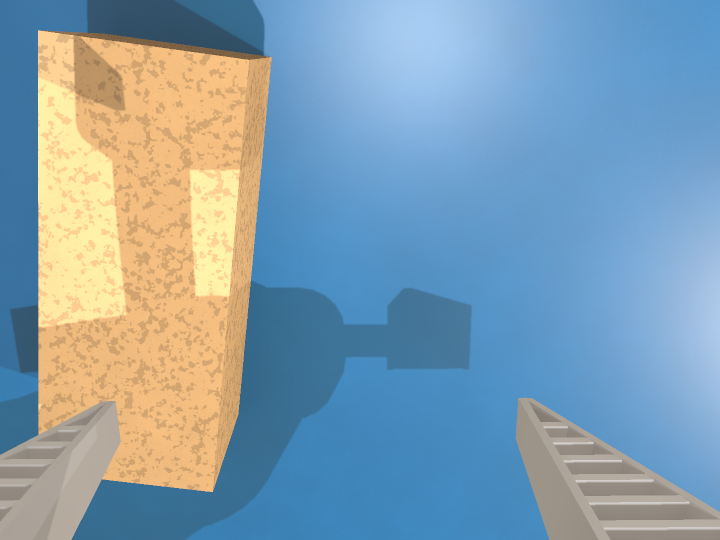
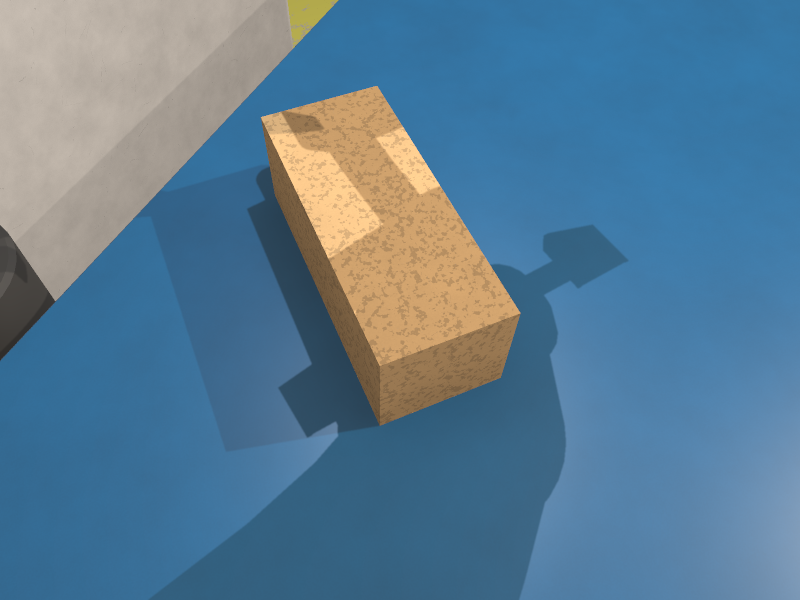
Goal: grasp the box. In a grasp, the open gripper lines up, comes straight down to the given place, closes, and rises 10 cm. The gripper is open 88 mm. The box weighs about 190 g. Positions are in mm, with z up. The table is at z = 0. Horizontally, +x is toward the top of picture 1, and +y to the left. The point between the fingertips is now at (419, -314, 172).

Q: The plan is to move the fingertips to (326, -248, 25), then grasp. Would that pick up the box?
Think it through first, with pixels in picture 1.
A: Open fingertips: (98, 439) and (290, 438)
Their height above the table: 25 mm
Way in: a finger hits the box at (63, 474).
Answer: No

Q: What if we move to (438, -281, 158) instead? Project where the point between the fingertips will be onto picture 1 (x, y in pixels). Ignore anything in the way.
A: (177, 316)

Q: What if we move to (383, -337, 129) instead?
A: (406, 454)

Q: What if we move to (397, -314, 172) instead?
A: (319, 506)

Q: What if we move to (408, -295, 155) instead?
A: (245, 424)

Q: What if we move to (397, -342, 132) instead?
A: (423, 418)

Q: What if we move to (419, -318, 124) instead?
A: (340, 334)

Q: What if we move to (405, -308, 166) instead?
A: (292, 459)

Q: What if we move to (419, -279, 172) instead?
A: (160, 420)
